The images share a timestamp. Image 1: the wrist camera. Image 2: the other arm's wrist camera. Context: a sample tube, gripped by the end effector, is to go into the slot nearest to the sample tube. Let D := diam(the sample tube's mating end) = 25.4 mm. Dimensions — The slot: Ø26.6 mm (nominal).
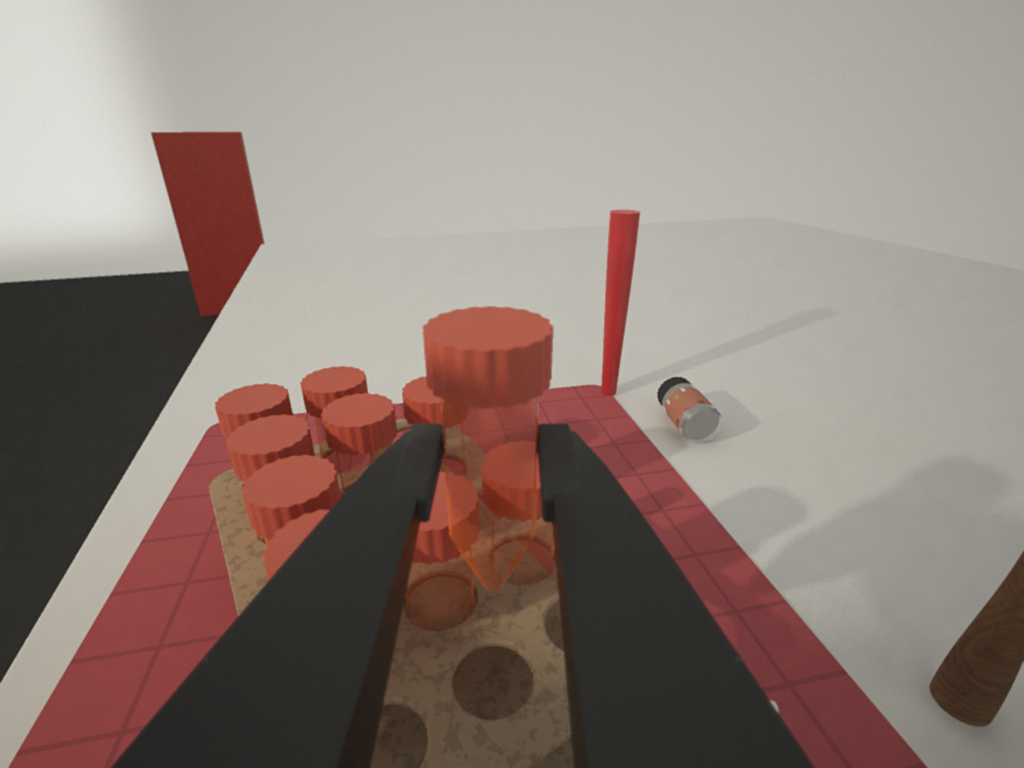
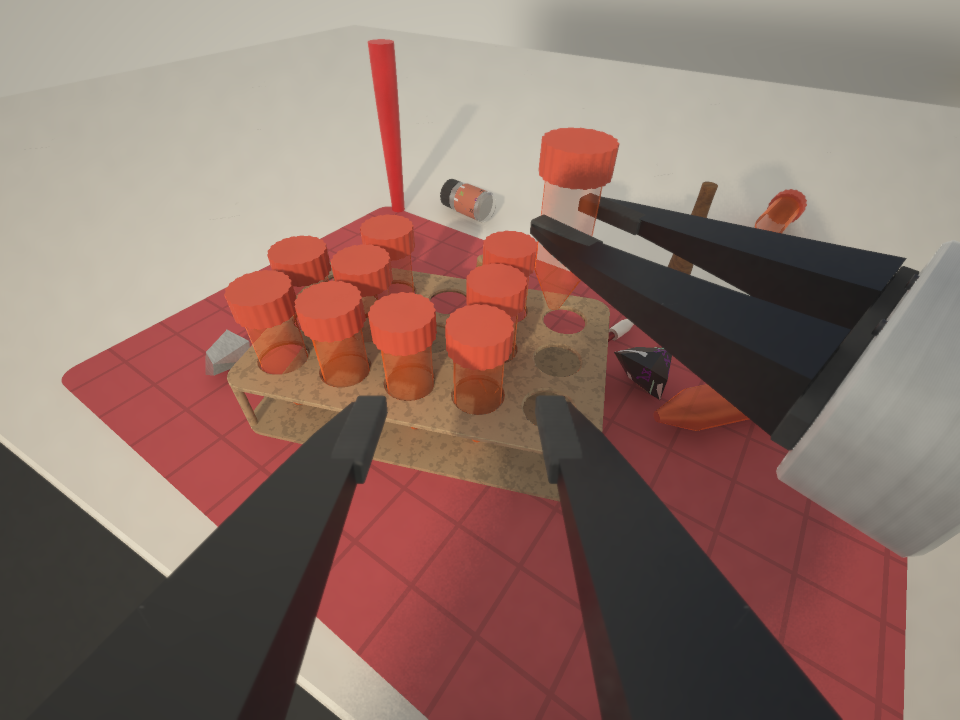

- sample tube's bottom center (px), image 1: [493, 583]
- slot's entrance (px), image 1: [492, 676]
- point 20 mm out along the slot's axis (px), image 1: [491, 634]
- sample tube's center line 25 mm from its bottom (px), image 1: [492, 521]
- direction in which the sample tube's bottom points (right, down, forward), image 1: [0.00, 0.90, 0.44]
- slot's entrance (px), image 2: [557, 359]
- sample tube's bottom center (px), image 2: [553, 306]
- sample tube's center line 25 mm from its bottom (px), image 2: [560, 266]
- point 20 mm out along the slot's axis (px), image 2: [562, 332]
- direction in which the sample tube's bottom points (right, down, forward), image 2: [-0.02, 0.72, 0.69]
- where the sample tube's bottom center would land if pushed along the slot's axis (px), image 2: [546, 351]
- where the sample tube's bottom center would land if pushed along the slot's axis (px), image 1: [495, 652]
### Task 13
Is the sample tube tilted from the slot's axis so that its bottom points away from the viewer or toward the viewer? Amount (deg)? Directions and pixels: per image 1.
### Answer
0°
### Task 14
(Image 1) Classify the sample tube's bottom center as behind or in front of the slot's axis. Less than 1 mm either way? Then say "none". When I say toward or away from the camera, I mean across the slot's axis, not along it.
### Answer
behind
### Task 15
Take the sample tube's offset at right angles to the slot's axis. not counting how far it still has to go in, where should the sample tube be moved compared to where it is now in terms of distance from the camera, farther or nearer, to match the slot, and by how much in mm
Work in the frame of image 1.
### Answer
nearer, 8.7 mm
